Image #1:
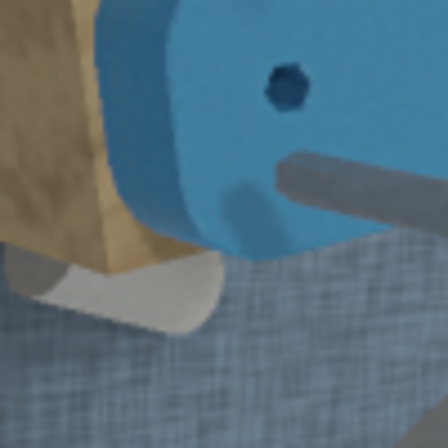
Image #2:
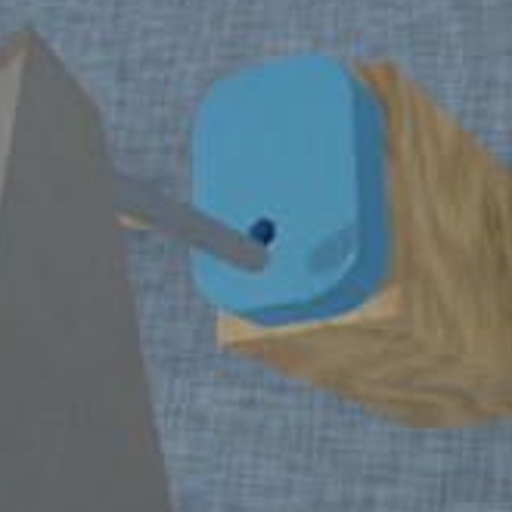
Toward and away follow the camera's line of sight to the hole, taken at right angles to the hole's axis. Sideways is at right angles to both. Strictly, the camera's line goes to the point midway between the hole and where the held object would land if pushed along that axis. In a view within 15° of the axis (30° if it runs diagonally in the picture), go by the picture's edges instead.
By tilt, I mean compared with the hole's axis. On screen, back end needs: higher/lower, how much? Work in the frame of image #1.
Lower, 2°
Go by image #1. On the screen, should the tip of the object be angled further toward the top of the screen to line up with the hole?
Yes
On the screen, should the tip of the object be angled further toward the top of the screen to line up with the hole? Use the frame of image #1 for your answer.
Yes
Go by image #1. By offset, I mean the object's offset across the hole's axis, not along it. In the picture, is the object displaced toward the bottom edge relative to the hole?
Yes
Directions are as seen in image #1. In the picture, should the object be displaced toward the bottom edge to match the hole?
No
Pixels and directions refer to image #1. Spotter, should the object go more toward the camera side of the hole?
No
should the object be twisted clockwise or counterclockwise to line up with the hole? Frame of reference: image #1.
clockwise
